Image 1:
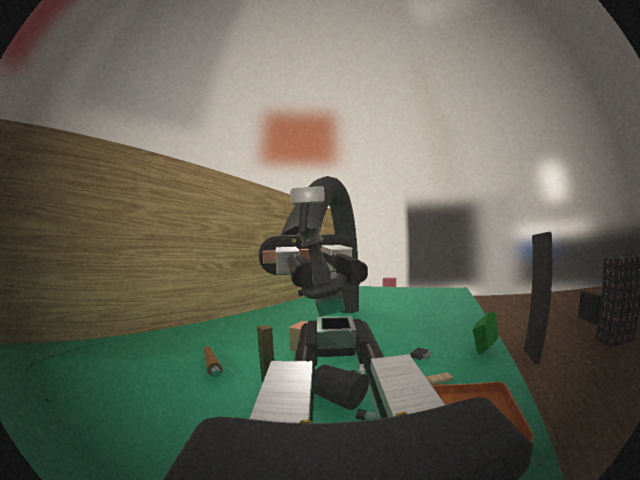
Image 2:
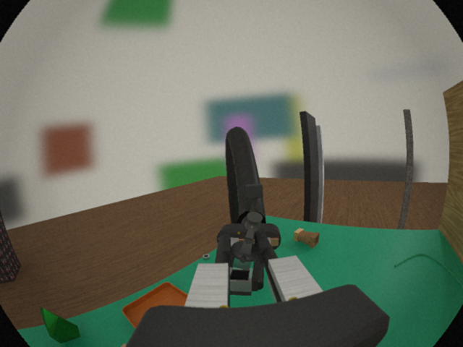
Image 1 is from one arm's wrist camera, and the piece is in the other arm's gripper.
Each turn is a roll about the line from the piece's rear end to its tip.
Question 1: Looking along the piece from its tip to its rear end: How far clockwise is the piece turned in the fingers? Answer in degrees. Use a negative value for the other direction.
-13

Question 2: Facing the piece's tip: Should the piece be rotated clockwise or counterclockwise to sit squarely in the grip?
Clockwise

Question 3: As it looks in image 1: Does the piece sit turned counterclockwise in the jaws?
No

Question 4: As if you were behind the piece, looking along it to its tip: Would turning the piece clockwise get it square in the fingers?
No
